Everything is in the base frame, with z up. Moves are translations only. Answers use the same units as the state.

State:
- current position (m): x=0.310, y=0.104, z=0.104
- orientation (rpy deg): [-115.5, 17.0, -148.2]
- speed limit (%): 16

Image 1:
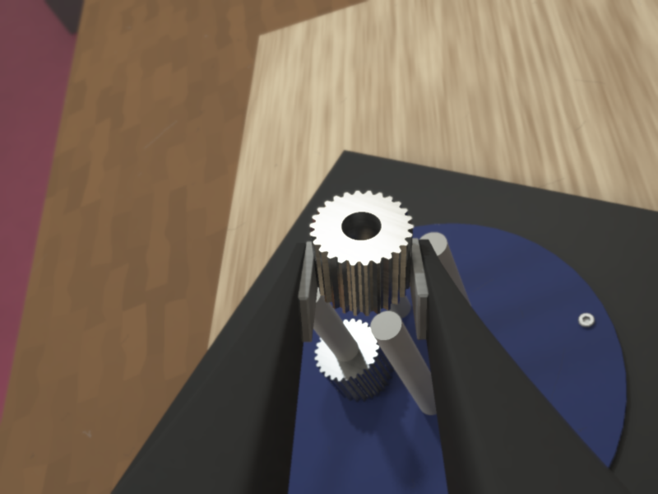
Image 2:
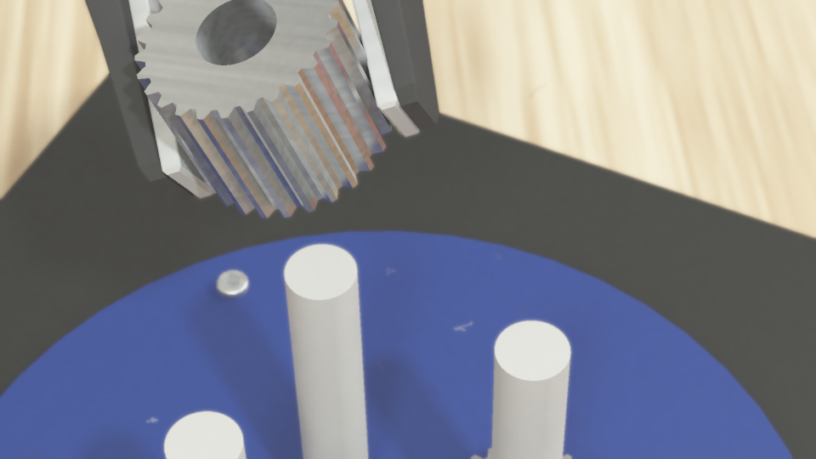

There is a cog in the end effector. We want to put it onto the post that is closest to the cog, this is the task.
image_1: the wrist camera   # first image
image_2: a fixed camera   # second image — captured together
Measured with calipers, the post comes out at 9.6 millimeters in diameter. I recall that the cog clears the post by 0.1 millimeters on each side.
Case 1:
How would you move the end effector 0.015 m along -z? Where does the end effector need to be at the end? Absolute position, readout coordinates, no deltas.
x=0.310, y=0.104, z=0.089

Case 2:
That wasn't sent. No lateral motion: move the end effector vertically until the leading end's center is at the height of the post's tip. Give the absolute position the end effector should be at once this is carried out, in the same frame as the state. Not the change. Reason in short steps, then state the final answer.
Now at x=0.310, y=0.104, z=0.104
Move by x=0.000, y=0.000, z=-0.026
x: 0.310 + 0.000 = 0.310
y: 0.104 + 0.000 = 0.104
z: 0.104 - 0.026 = 0.078
=> x=0.310, y=0.104, z=0.078
